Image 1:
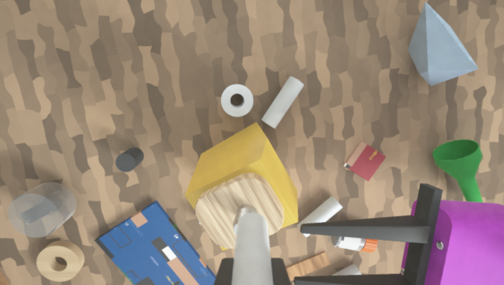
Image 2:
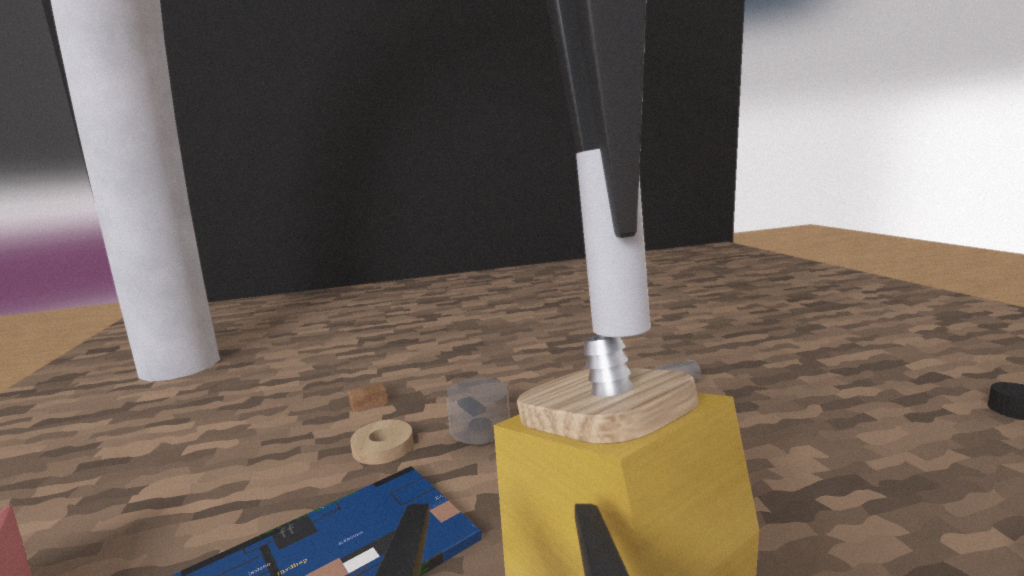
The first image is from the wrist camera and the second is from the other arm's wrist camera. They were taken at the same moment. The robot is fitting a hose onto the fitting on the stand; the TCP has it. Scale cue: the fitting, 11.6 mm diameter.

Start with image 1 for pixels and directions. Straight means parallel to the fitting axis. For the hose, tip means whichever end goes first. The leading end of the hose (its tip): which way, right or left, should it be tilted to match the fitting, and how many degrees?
Right, 7°
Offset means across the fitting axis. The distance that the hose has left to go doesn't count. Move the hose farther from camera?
Yes
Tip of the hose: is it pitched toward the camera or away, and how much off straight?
Away, 6°
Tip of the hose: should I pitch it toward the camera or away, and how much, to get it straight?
Toward, 6°
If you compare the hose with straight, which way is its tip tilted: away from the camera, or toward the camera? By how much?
Away from the camera, 6 degrees
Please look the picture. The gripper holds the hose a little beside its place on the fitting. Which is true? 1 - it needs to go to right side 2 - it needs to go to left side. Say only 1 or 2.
2
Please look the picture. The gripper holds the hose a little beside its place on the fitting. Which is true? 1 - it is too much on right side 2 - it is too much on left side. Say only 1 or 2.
1
